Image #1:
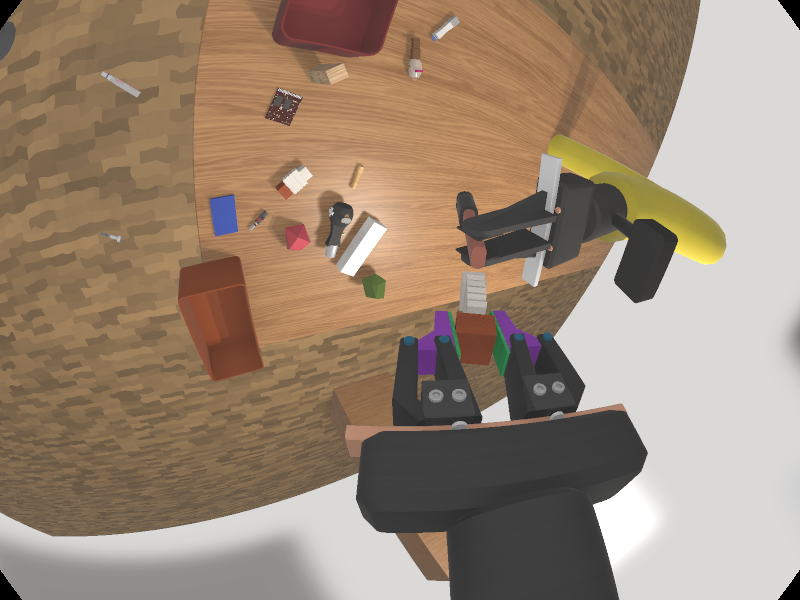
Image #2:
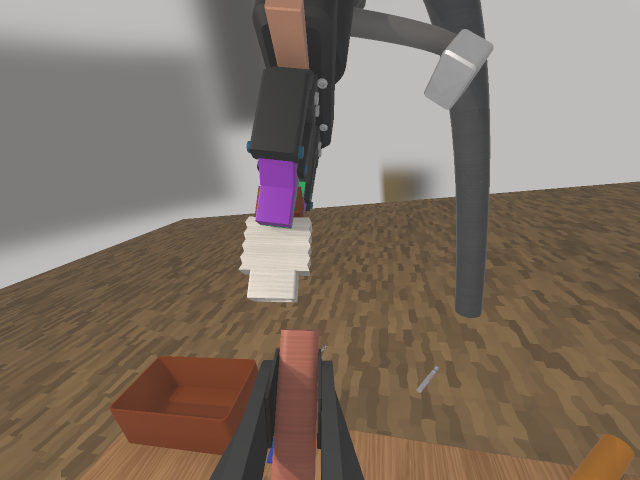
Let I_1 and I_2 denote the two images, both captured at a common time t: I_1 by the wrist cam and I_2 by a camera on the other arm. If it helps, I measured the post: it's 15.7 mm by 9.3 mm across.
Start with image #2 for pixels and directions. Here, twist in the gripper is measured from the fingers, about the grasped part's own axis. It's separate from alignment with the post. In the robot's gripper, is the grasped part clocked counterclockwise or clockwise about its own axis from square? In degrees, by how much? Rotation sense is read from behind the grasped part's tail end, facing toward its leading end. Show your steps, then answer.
Across its leading end, its midline runs from (250, 299) to (296, 301)
Square in the fingers, that would run from (250, 299) to (296, 300)
So it's rolled about 1° counterclockwise
Final answer: Counterclockwise, 1°
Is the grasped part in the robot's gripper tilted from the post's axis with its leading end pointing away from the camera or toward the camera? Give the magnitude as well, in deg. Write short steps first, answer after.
Leading end at (273, 300)
30 mm back along its center line: (278, 237)
If it were straight, that would be at (278, 236)
The difference has a component of 1.3 px away from the camera
At about 0.6 px/mm, that's 1.3 / 0.6 = 2.2 mm
Its tail end leans asin(2.2 / 30) = 4° that way, so its leading end points toward the camera
Final answer: Toward, 4°
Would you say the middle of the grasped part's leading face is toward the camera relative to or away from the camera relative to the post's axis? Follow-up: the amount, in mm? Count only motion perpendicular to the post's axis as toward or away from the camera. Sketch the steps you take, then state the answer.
Image #2: leading end at (273, 300), post at (300, 329)
Image #1: leading end at (472, 285), post at (478, 258)
Let g be the gap along the axis, d the offset away from image #2's camera, and s the offset to the right in image #2
s ≈ -12.4 mm
In image #2 it looks 12.1 mm out along the axis: 1.0 g + 0.06 d = 12.1
In image #1 it looks -7.5 mm across the axis (right is positive): -0.99 d + 0.17 s = -7.5
Solving: g = 11.8 mm, d = 5.4 mm
Final answer: Away, 5.4 mm
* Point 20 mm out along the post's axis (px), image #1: (482, 275)
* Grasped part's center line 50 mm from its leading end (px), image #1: (473, 344)
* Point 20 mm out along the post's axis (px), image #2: (302, 281)
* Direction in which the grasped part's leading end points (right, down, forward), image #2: [-0.03, 0.94, -0.35]
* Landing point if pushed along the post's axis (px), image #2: (271, 328)
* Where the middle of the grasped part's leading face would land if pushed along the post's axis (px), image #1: (470, 275)
